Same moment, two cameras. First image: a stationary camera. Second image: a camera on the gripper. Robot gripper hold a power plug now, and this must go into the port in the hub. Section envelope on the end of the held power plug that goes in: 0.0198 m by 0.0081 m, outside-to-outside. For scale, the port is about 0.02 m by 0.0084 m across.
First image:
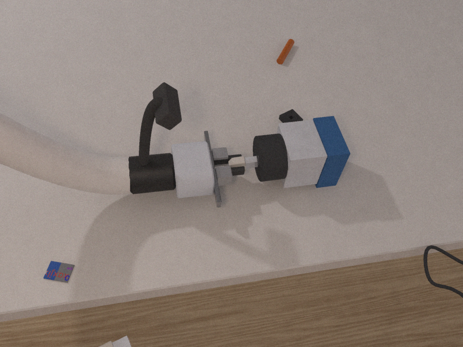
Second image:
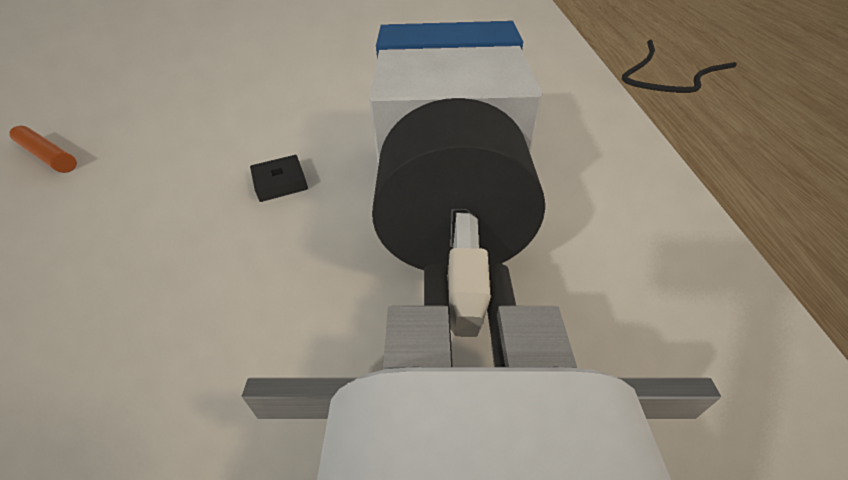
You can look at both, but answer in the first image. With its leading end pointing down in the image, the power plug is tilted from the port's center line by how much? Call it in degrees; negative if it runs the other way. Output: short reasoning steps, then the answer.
Leading end at (257, 162)
30 mm back along its center line: (236, 165)
If it were straight, that would be at (237, 164)
The difference has a component of 0.7 px down in the image
At about 0.68 px/mm, that's 0.7 / 0.68 = 1.0 mm
Its back end leans asin(1.0 / 30) = 2° that way, so its leading end points up in the image
So: -2
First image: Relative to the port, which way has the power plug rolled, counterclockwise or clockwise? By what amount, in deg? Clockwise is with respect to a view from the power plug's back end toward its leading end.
Clockwise, 2 degrees
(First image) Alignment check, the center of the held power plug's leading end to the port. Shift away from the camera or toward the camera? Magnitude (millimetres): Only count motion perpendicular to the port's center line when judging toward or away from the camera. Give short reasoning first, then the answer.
The first image: leading end at (257, 162), port at (257, 161)
The second image: leading end at (465, 229), port at (462, 228)
Let g be the gap along the axis, d the offset away from the first image's camera, and s the offset downward in the first image
s ≈ 0.2 mm
In the first image it looks 1.2 mm out along the axis: 0.98 g + 0.21 d = 1.2
In the second image it looks 1.1 mm across the axis (right is positive): -0.68 d + 0.74 s = 1.1
Solving: g = 1.5 mm, d = -1.4 mm
So: Away, 1.4 mm
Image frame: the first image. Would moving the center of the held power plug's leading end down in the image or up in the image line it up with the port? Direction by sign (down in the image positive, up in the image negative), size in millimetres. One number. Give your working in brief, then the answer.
Leading end at (257, 162), port at (257, 161)
Gap along the axis ≈ 1.6 mm
Pushed straight in, it lands at (258, 161)
Its miss has a component of 0.1 px down in the image
Scale that way ≈ 0.68 px/mm
Offset = 0.1 / 0.68 = 0.1 mm
So: -0.1
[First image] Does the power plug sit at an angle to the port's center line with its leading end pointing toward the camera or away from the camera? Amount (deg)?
Toward, 8 degrees
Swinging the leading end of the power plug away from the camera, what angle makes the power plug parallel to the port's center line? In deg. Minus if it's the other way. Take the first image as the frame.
8
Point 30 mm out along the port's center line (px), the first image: (237, 164)
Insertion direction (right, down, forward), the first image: [0.98, -0.12, 0.14]
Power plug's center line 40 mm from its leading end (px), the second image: (467, 322)
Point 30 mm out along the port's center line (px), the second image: (468, 288)
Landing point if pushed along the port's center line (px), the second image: (465, 226)
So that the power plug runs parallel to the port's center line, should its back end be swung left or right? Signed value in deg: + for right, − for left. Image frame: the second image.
4
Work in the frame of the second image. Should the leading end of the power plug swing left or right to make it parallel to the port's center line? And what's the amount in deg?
Left, 4 degrees
